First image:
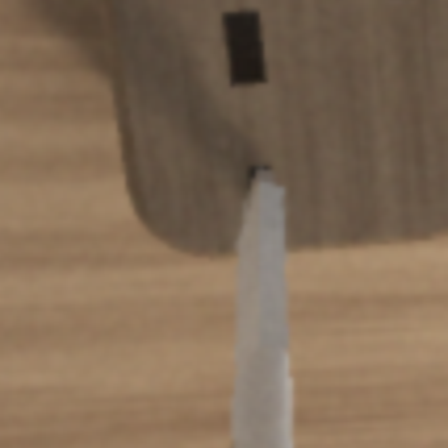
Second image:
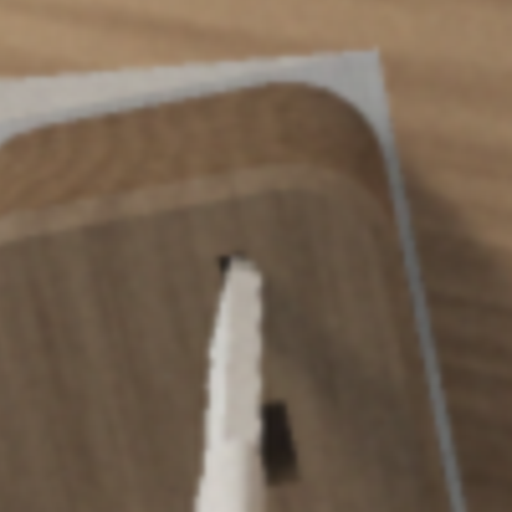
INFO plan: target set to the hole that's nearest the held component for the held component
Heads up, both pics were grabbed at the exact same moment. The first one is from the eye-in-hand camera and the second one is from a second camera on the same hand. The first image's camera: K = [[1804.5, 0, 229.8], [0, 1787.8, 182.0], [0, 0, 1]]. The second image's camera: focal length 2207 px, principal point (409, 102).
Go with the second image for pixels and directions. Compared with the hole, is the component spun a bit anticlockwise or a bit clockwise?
clockwise
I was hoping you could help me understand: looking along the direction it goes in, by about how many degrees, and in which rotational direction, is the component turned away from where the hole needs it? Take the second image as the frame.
24° clockwise
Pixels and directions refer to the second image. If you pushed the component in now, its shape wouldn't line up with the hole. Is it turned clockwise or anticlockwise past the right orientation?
It's turned clockwise past it.
